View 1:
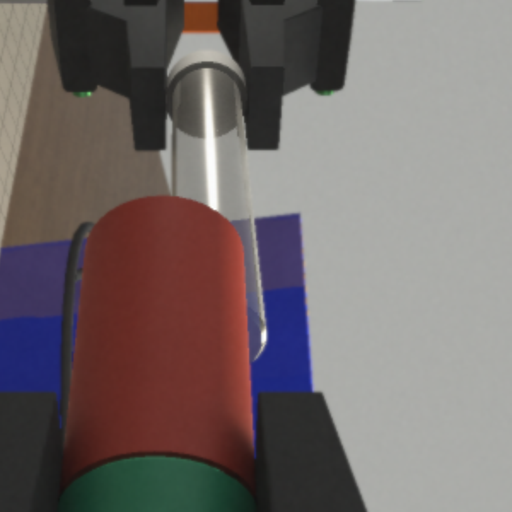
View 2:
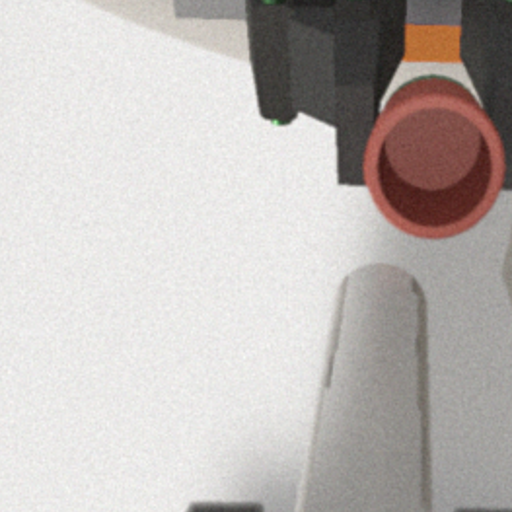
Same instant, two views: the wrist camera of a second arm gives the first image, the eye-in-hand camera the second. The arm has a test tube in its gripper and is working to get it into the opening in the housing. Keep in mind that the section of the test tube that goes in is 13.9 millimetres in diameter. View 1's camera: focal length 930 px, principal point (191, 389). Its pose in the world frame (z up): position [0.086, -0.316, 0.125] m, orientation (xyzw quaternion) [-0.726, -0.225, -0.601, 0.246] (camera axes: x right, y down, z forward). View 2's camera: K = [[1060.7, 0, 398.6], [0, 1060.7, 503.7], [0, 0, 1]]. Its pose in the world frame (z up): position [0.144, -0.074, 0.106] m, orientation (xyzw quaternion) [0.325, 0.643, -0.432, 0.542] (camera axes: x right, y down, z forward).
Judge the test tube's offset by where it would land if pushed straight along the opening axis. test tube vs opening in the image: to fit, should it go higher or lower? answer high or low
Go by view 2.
high
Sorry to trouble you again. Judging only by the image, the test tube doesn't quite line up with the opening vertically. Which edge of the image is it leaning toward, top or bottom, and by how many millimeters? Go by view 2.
Bottom, 19.0 mm
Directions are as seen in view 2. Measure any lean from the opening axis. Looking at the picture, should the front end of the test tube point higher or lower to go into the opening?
lower
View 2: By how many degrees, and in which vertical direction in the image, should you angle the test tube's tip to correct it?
8° down
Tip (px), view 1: (218, 342)
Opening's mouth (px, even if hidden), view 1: (164, 256)
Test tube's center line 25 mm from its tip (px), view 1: (213, 243)
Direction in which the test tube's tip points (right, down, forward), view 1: [0.01, 0.68, -0.73]
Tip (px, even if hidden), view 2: (379, 306)
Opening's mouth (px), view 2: (434, 168)
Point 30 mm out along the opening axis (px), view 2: (437, 203)
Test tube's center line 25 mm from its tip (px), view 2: (374, 381)
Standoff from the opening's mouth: 2.9 mm
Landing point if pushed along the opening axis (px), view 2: (380, 301)
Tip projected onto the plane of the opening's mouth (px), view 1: (219, 357)
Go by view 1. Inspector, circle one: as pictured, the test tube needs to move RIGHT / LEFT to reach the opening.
Left
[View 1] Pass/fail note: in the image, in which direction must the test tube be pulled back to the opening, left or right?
Left
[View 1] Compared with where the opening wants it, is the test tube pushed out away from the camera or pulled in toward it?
Pushed out
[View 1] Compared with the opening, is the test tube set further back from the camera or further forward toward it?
Further back
